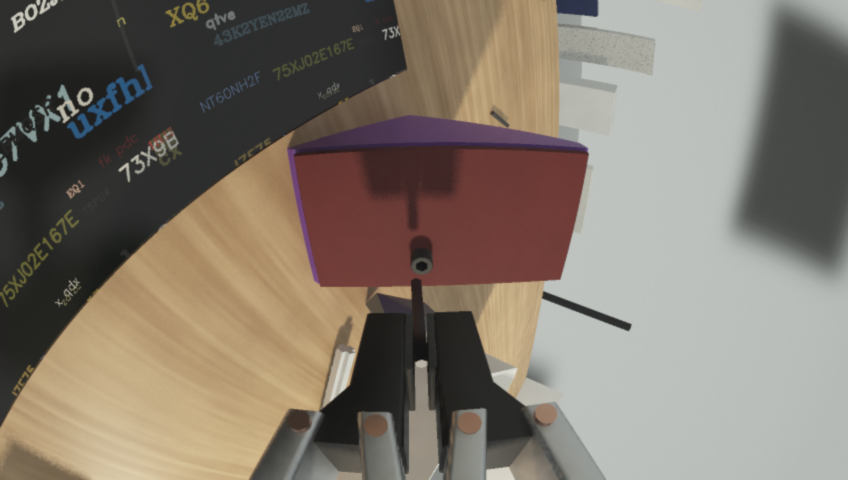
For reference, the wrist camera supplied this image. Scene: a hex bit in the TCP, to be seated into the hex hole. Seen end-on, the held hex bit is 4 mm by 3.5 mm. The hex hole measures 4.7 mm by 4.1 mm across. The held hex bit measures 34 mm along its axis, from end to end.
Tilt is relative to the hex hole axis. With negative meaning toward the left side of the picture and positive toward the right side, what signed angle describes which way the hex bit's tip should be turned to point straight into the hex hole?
+1.8°

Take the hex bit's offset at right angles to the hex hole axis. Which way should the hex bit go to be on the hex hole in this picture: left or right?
right
